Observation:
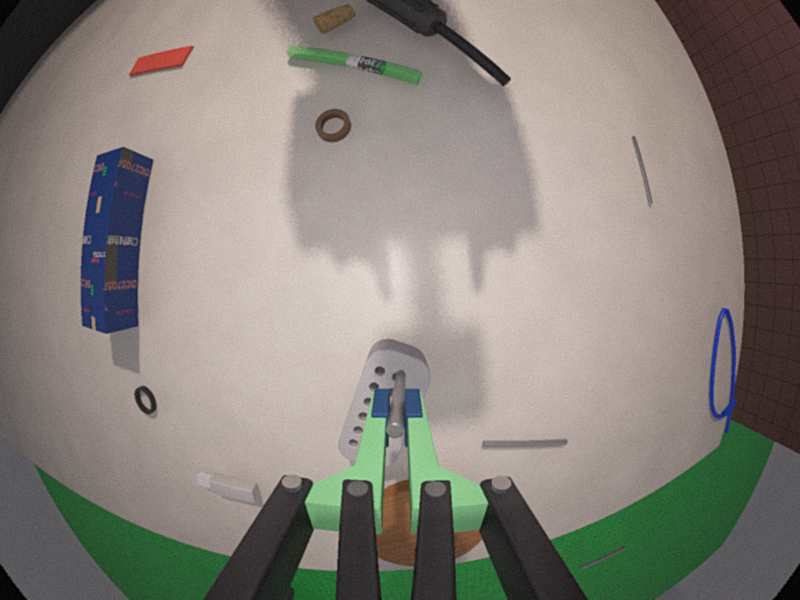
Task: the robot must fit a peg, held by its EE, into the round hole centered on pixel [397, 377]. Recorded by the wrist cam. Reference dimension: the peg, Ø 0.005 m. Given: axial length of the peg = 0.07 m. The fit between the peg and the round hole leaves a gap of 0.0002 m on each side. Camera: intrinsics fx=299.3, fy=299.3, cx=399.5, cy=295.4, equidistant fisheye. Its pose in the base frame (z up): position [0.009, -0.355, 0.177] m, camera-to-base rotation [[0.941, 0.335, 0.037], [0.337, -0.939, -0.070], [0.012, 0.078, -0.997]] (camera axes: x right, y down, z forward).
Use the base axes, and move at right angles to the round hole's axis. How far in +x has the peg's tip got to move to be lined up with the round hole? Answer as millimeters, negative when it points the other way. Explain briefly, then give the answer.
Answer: Move right ≈ -1.9 mm, along [0.93, 0.36, 0.00]
Move away from the camera ≈ 3.2 mm, along [0.36, -0.93, 0.00]
x: -1.9 × 0.93 + 3.2 × 0.36 = -0.6 mm
Answer: -0.6

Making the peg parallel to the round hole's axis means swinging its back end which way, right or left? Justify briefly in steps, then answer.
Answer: Tip at [400, 374]
50 mm back along its center line: [397, 407]
If it were straight, that would be at [403, 420]
The difference has a component of 5.3 px left
At about 2.85 px/mm, that's 5.3 / 2.85 = 1.9 mm
Its back end leans asin(1.9 / 50) = 2° that way, so its tip points right
Answer: right

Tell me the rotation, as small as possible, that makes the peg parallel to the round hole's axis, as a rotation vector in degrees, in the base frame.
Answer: [5, 4, 0]

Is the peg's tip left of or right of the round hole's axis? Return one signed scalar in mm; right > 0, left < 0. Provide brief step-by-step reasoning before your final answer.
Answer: Tip at [400, 374], round hole at [397, 377]
Gap along the axis ≈ 4.5 mm
Pushed straight in, it lands at [400, 371]
Its miss has a component of 3.6 px right
Scale that way ≈ 1.9 px/mm
Offset = 3.6 / 1.9 = 1.9 mm
Answer: +1.9

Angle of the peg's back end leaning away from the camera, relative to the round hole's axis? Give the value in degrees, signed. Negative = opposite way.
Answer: -6

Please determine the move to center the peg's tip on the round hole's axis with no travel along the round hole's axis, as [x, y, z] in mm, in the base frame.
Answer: [-0.6, -3.7, 0.0]

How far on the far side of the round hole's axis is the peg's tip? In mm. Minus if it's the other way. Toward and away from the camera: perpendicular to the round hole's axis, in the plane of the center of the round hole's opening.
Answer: -3.2

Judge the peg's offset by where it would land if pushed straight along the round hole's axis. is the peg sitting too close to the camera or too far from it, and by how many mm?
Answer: too close to the camera, 3.2 mm

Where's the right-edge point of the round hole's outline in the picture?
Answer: [402, 377]

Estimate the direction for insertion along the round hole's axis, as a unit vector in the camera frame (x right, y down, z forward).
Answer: [-0.01, -0.08, 1.00]

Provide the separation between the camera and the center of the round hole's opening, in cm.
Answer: 16.0 cm

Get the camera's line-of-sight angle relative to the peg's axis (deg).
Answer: 14

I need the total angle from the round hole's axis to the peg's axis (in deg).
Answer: 6
